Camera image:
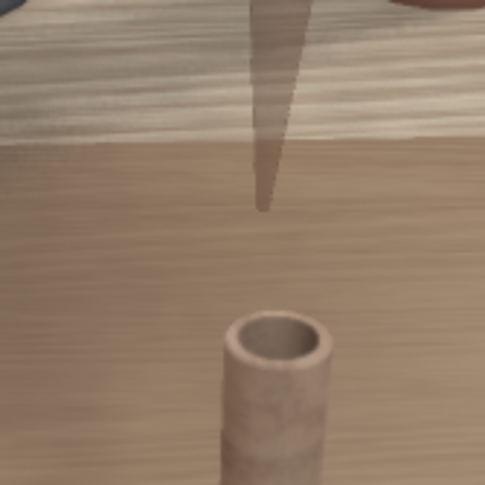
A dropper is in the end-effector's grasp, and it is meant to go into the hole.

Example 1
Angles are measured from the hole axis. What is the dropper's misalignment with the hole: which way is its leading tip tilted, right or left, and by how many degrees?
Left, 2 degrees
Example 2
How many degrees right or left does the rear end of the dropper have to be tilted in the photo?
2° left.
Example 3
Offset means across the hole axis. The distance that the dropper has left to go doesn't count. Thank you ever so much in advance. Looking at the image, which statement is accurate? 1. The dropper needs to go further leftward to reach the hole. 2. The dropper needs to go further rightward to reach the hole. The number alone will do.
2
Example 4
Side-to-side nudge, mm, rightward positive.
3.1 mm
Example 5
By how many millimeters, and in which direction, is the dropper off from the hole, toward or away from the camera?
10.2 mm toward the camera
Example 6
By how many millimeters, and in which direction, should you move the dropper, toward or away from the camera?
10.2 mm away from the camera
